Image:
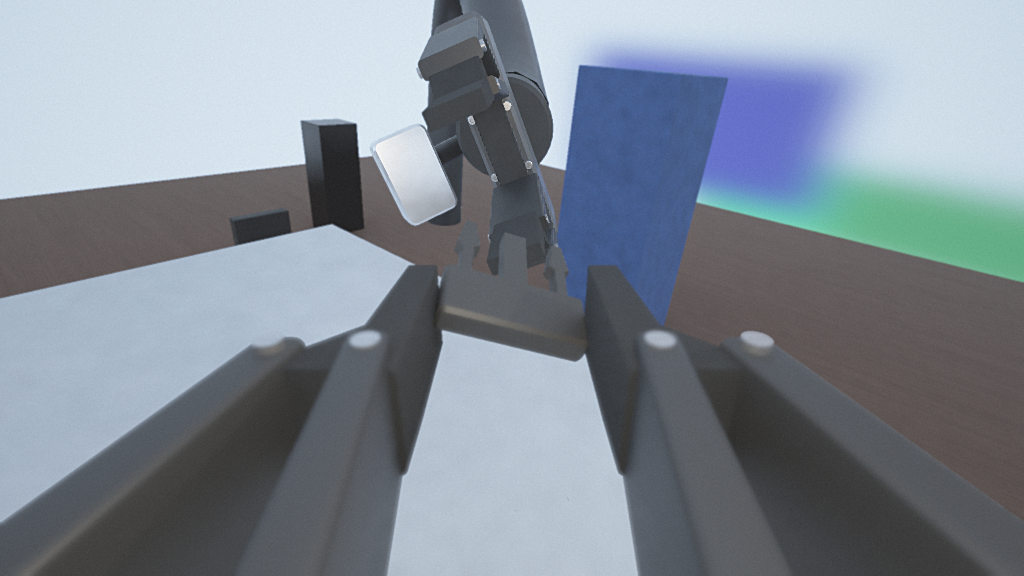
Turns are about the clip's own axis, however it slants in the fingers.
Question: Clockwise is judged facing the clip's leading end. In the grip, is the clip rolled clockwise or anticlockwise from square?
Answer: anticlockwise

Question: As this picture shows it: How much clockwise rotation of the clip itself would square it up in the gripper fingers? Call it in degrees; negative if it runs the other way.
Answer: -19
